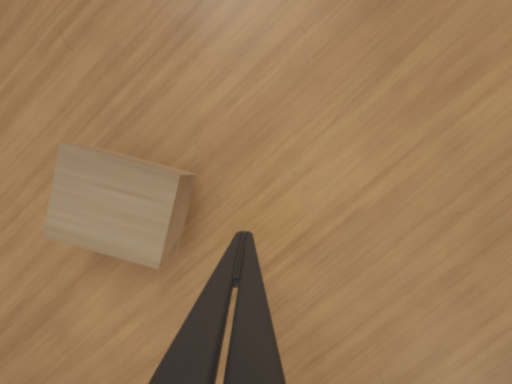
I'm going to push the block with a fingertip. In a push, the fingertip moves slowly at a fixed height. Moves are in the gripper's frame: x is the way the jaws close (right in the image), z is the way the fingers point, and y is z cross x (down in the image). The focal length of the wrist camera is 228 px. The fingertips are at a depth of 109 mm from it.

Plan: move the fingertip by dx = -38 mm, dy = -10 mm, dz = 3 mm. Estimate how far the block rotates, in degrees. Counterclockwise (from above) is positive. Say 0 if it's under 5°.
0

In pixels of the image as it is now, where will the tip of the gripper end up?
(166, 213)

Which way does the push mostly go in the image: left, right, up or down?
left

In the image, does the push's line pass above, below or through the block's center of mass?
Through it
